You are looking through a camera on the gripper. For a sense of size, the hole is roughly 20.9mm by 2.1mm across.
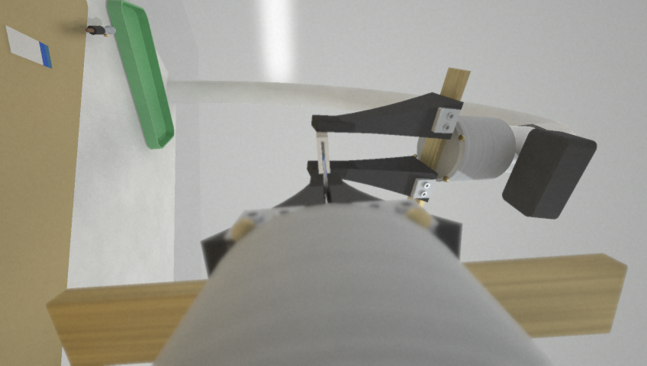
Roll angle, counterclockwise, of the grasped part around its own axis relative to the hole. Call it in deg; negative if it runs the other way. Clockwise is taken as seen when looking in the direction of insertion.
5

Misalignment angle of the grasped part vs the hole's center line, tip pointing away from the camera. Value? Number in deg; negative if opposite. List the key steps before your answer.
Tip at (325, 166)
30 mm back along its center line: (326, 190)
If it were straight, that would be at (327, 190)
The difference has a component of 0.0 px away from the camera
At about 1.48 px/mm, that's 0.0 / 1.48 = 0.0 mm
Its rear end leans asin(0.0 / 30) = 0° that way
=> 0

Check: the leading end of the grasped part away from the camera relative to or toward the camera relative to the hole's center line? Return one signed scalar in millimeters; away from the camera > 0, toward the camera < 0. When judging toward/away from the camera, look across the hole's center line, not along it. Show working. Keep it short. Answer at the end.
Tip at (325, 166), hole at (323, 156)
Gap along the axis ≈ 5.2 mm
Pushed straight in, it lands at (325, 162)
Its miss has a component of 6.5 px away from the camera
Scale that way ≈ 1.33 px/mm
Offset = 6.5 / 1.33 = 4.9 mm
=> 4.9

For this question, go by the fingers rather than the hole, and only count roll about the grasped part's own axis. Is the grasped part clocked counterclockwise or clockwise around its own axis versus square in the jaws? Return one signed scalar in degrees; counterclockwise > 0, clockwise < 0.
5

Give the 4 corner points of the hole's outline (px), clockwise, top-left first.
(320, 141), (324, 141), (325, 169), (322, 169)

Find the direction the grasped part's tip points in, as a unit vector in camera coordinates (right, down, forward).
[-0.02, -0.52, 0.86]

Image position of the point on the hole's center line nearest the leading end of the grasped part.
(323, 159)
